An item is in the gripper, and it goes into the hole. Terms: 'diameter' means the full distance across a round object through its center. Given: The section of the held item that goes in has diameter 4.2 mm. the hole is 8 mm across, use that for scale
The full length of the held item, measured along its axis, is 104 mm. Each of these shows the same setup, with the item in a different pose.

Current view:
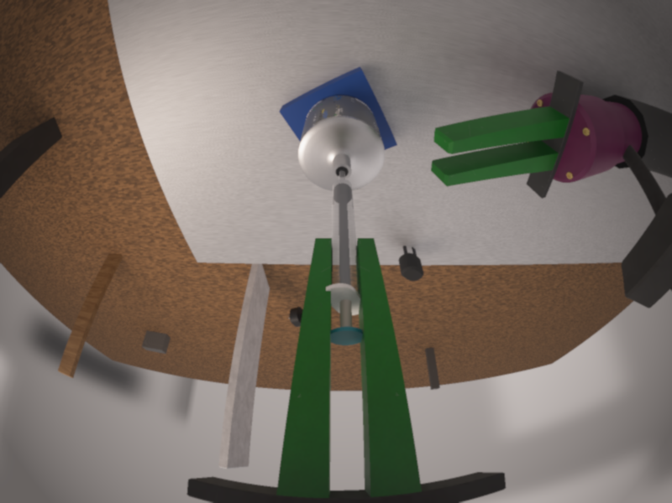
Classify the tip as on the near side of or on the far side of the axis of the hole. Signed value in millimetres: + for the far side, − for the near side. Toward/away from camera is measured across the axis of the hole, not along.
0
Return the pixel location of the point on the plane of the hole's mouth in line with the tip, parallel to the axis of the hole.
[342, 171]

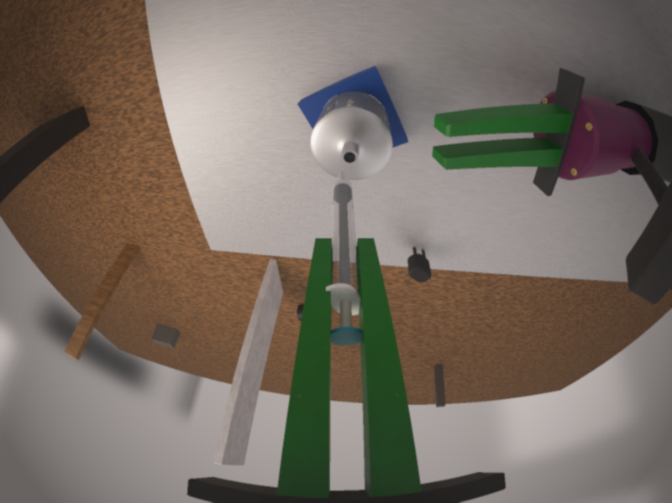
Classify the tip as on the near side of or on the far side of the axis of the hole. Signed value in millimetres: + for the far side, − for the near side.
4
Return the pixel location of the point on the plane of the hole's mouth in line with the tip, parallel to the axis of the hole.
[343, 161]

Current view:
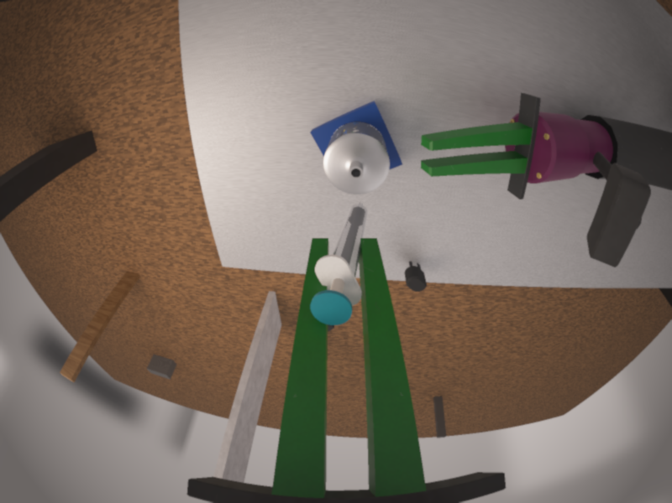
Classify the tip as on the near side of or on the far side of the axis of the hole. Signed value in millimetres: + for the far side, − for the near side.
1
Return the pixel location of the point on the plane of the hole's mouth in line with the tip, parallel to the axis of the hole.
[361, 173]
